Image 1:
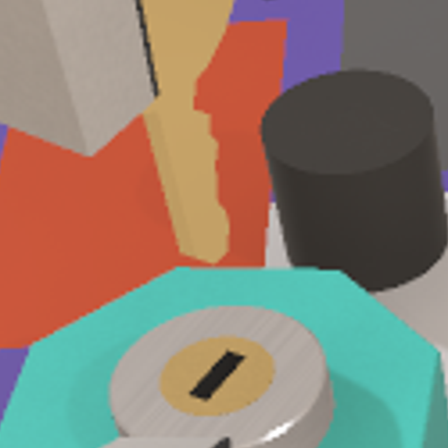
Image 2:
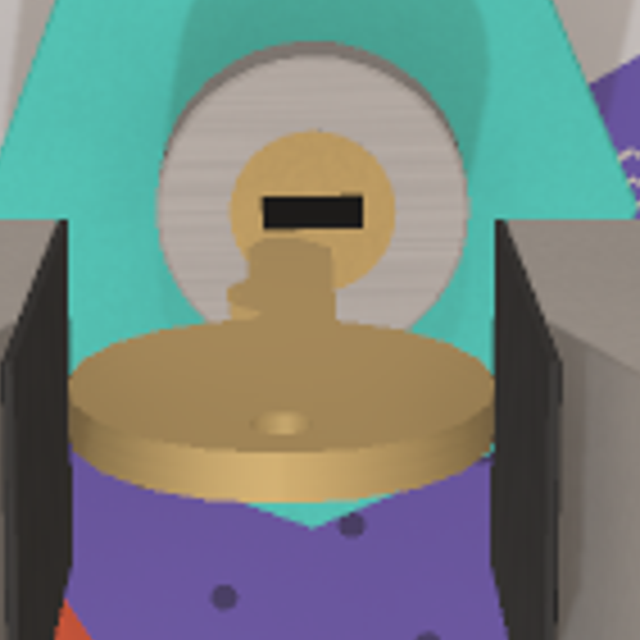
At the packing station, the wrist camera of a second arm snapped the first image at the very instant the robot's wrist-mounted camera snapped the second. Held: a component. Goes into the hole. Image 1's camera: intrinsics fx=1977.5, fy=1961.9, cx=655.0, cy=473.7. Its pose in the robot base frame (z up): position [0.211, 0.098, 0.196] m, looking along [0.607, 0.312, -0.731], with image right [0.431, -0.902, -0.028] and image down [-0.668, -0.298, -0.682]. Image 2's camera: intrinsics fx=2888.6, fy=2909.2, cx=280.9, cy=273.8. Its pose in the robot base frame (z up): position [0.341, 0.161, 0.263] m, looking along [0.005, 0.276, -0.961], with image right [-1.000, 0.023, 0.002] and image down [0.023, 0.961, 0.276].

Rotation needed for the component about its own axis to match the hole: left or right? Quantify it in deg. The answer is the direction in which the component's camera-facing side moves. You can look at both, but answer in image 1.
Right, 1 deg

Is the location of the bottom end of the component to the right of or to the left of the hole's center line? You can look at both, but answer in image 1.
Right

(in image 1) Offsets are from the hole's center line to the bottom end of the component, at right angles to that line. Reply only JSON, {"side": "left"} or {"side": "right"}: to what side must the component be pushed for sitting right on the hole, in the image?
{"side": "left"}

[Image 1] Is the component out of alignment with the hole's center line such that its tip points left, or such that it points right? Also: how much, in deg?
0 deg

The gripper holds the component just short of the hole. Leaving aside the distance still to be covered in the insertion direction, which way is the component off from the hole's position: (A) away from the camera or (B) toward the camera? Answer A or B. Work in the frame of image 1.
A

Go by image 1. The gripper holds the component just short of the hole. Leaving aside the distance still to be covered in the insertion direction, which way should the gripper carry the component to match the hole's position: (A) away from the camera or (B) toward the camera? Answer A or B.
B
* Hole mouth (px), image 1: (217, 375)
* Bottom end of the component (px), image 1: (213, 255)
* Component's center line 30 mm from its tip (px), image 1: (157, 32)
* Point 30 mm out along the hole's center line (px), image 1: (164, 176)
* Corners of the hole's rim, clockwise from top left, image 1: (227, 350), (246, 356), (207, 401), (187, 394)
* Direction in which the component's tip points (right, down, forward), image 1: [0.03, 0.68, 0.73]
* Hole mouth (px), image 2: (312, 212)
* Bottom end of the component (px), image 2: (280, 250)
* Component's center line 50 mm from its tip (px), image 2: (281, 477)
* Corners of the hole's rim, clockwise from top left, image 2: (261, 197), (363, 194), (363, 228), (262, 230)
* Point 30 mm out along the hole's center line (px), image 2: (317, 319)
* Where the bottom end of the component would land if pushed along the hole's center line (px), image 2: (280, 193)
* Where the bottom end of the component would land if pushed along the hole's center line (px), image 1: (241, 365)
